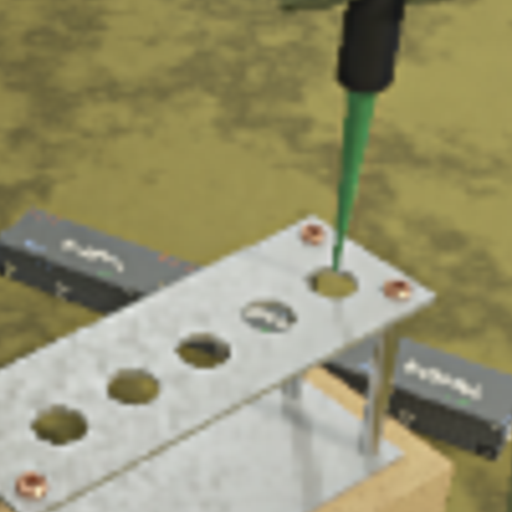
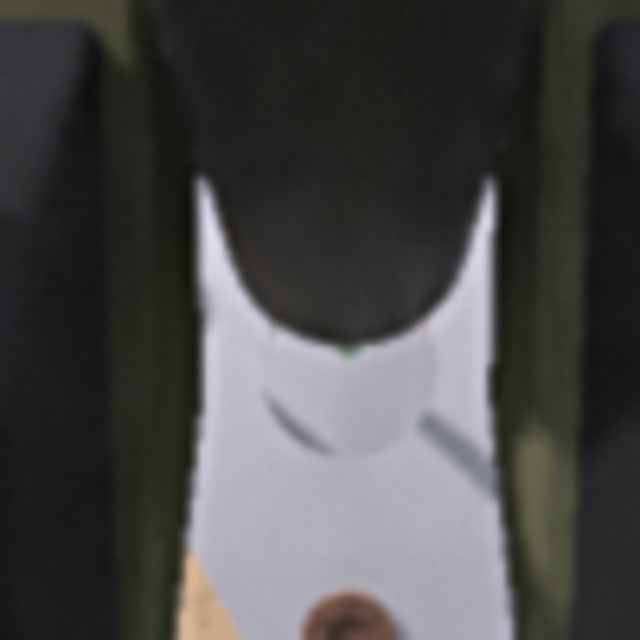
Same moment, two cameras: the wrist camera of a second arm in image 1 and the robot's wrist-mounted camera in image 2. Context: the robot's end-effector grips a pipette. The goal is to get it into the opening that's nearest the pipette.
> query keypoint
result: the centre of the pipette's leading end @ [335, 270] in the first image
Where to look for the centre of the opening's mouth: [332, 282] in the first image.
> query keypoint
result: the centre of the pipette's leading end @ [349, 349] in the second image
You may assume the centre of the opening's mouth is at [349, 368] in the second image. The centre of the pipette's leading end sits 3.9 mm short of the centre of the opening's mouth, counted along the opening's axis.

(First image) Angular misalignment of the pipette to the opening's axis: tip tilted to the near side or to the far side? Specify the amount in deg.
0.0°
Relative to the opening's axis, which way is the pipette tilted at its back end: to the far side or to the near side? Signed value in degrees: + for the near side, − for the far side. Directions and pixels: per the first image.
0.0
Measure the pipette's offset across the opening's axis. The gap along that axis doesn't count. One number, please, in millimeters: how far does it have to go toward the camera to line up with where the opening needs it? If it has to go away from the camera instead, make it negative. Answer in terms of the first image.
-0.7 mm
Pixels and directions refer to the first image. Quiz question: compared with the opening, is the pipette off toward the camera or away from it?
Toward it
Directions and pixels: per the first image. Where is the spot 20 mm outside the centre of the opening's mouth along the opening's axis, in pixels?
[343, 205]
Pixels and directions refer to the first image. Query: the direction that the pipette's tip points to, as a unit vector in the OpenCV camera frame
[0.03, 0.80, 0.60]
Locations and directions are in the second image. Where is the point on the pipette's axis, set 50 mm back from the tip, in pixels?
[348, 208]
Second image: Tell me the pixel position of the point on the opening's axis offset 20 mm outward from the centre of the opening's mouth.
[349, 328]
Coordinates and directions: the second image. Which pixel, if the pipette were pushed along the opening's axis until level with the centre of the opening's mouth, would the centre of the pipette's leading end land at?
[349, 356]
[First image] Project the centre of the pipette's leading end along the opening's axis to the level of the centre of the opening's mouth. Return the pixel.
[332, 284]
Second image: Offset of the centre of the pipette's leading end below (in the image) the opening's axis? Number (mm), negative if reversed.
-0.7
